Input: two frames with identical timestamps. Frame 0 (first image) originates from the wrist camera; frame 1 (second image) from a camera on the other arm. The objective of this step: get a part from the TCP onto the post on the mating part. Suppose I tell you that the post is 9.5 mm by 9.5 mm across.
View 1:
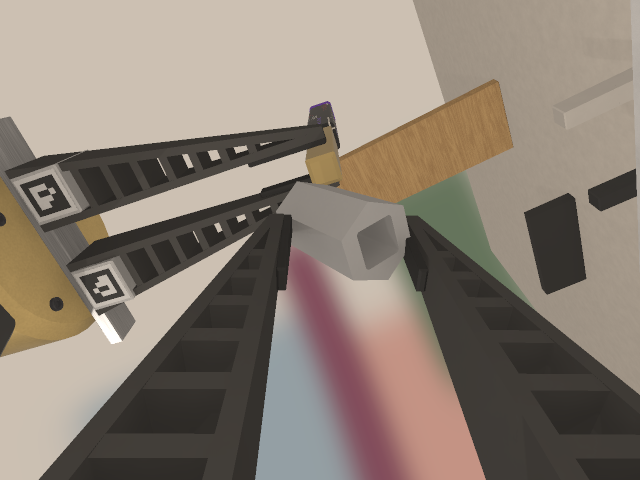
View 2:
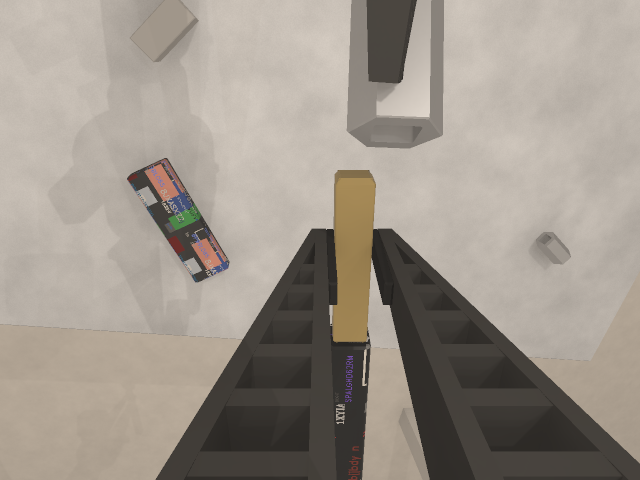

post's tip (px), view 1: [324, 171]
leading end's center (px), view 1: [307, 213]
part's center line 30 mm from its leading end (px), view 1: [370, 239]
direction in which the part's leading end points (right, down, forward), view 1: [-0.51, -0.25, 0.82]
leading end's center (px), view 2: [394, 134]
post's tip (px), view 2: [354, 173]
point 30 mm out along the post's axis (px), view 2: [359, 35]
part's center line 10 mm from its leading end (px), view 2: [395, 89]
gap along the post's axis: 11 mm
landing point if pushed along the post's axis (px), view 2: [390, 183]
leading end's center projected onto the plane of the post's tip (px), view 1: [308, 201]

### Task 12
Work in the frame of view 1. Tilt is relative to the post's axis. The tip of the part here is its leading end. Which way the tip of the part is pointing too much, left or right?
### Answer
It points too much to the left.

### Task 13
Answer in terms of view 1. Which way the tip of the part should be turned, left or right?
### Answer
It should be turned to the right.

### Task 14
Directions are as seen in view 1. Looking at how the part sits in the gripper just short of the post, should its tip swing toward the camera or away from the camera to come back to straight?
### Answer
Its tip should swing 9° toward the camera.

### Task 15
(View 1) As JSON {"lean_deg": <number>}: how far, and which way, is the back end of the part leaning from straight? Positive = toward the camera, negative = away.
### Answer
{"lean_deg": 9}

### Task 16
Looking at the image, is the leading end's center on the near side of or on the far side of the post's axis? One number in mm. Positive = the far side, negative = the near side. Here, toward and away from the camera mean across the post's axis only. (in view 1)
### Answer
10

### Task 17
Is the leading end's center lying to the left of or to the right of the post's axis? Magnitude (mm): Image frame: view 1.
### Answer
left, 5 mm
